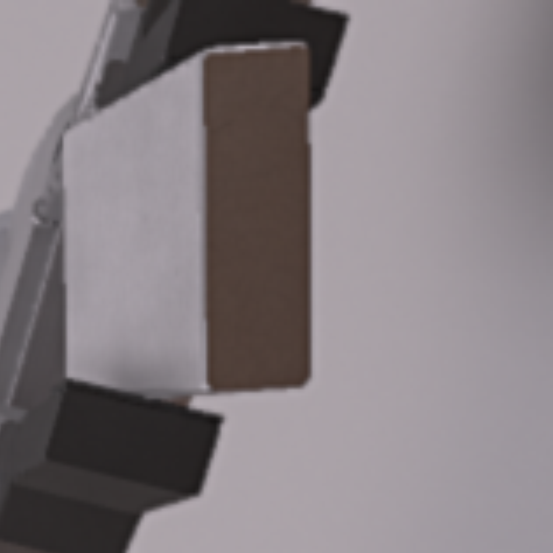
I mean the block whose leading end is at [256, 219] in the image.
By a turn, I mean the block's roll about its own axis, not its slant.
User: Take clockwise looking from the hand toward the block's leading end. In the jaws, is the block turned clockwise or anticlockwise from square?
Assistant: clockwise

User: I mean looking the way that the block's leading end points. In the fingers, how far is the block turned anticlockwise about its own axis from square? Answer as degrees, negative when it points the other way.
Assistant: -18

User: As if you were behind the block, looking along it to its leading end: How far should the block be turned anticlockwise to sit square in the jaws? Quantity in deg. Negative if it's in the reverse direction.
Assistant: 18
